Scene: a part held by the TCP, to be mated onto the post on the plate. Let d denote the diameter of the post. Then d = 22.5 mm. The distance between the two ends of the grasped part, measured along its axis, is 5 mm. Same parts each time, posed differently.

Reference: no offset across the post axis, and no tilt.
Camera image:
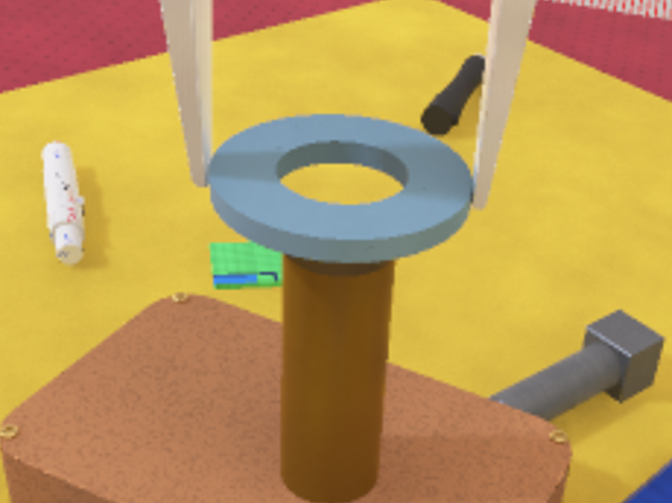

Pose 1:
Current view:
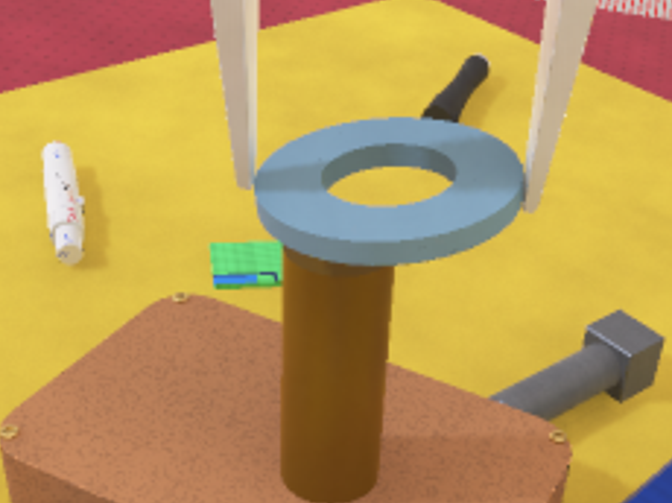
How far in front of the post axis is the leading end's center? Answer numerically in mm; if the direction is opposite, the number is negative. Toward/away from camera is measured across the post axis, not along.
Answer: 5.1
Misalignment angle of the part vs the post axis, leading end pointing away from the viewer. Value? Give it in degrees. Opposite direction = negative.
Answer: -1
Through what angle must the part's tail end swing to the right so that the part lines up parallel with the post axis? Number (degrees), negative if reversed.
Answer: 7
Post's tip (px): [339, 245]
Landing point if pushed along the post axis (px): [385, 262]

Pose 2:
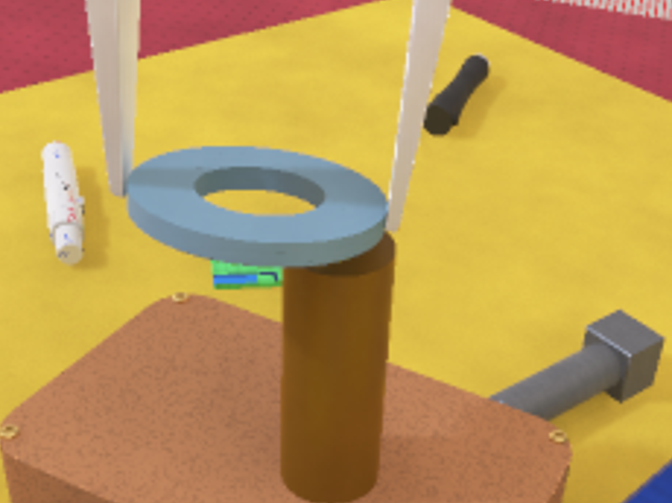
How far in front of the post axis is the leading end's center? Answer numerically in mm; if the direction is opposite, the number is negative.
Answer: -2.9
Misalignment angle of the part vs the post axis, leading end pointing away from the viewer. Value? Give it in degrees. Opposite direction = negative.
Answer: -8
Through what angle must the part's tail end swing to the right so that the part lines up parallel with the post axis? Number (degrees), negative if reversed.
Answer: -4
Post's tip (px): [339, 245]
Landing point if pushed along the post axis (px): [259, 235]

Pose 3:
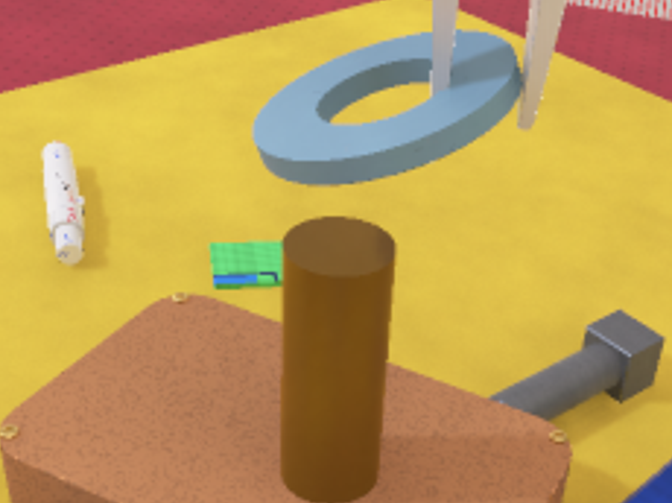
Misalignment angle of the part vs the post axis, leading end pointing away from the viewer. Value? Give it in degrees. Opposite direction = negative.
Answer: -1
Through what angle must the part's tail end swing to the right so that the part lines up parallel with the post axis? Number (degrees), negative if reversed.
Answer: 20
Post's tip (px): [339, 245]
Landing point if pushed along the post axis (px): [381, 248]

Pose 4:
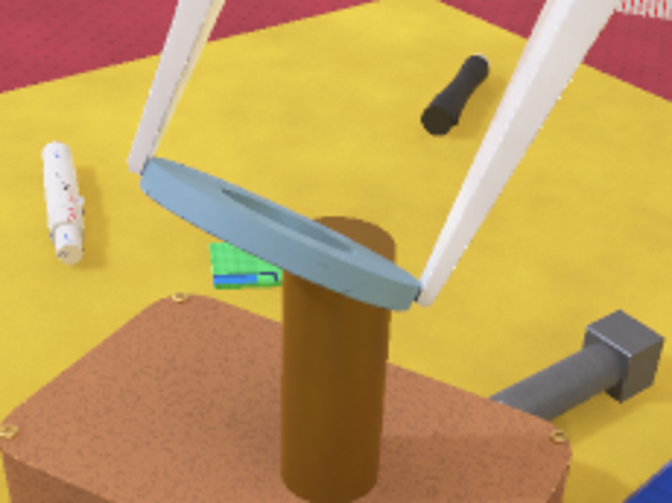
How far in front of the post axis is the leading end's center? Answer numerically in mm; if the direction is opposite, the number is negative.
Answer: 25.2
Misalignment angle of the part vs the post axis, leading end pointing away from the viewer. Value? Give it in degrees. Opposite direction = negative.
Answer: -26
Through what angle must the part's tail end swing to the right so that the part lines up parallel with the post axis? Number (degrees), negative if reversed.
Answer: -23
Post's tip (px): [339, 245]
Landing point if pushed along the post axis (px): [277, 317]

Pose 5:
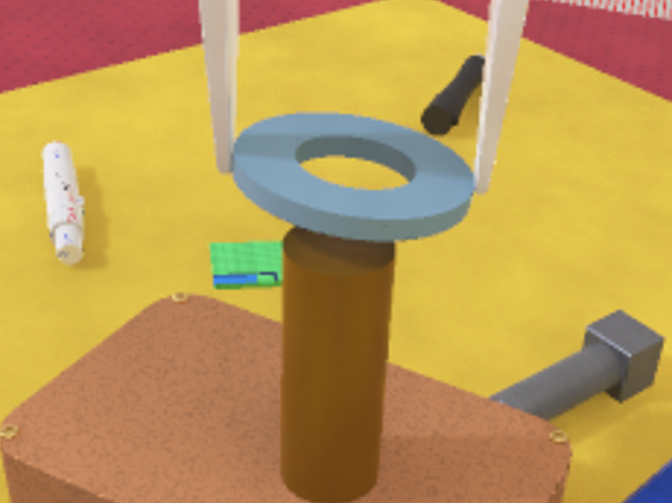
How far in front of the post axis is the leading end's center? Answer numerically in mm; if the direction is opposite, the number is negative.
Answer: -16.4
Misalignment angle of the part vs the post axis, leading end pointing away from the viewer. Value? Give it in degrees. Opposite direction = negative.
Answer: -3
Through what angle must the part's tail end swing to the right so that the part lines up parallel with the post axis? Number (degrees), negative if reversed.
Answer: -5
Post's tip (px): [339, 245]
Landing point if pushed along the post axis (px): [352, 204]

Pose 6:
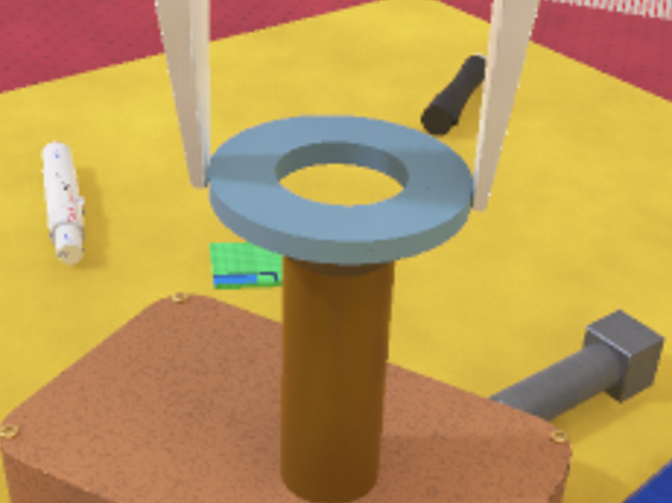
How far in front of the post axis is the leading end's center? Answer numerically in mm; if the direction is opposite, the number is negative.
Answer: 1.2
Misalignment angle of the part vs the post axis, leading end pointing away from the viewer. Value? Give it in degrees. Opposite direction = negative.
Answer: 0
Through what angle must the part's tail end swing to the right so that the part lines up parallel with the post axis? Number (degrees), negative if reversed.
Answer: 0
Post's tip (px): [339, 245]
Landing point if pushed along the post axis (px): [339, 248]

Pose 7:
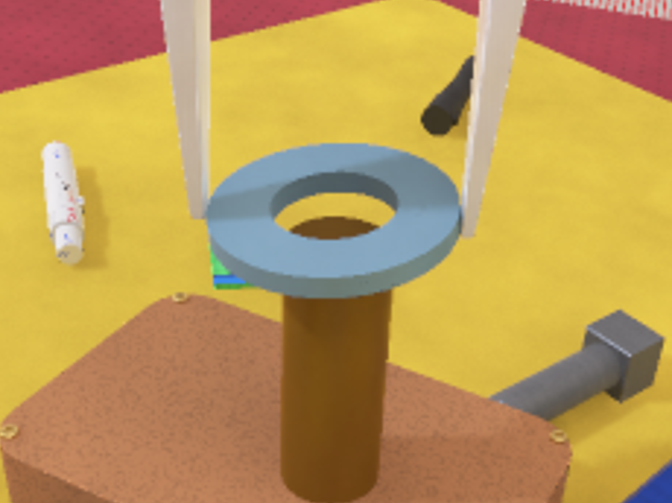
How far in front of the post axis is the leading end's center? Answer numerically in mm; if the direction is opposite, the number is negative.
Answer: -2.7
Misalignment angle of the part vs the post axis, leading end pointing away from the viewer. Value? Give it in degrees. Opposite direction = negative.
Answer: 2
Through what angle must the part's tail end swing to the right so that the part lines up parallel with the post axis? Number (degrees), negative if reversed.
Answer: 6
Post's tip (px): [339, 245]
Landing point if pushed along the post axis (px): [335, 238]
